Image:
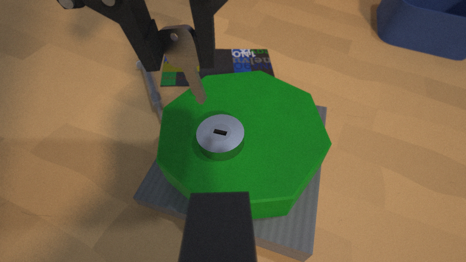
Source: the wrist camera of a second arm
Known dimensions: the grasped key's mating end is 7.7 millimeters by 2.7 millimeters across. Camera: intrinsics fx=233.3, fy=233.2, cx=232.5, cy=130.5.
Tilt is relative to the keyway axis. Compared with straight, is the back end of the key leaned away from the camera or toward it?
Away from the camera

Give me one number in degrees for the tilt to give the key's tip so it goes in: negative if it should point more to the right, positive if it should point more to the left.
+8°

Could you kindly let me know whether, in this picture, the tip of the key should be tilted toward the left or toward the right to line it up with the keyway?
The tip should be tilted toward the left.

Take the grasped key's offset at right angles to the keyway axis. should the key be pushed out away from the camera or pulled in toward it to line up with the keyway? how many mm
pulled in toward the camera, 9.8 mm

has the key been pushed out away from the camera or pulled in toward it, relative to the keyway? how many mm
pushed out away from the camera, 9.8 mm

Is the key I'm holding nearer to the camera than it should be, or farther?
It's farther than it should be.

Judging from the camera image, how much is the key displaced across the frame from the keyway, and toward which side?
7.5 mm toward the left

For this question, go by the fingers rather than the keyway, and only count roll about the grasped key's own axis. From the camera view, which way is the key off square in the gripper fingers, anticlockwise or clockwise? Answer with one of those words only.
clockwise

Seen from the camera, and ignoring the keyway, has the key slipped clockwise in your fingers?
Yes

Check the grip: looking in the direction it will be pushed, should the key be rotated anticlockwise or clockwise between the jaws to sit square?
It should be rotated anticlockwise between the jaws.
